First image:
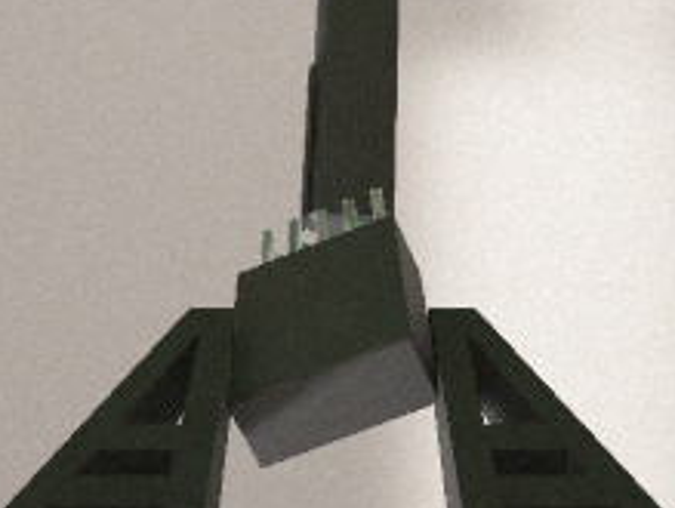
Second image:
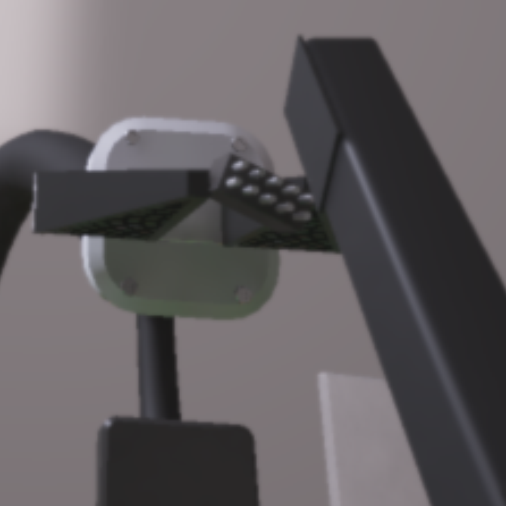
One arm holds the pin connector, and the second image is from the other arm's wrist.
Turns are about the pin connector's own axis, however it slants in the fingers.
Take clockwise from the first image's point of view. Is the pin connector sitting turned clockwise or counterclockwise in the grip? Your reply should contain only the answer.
counterclockwise
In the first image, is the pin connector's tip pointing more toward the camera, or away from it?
away
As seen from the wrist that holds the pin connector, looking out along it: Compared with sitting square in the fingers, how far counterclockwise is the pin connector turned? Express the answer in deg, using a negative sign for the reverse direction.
+23
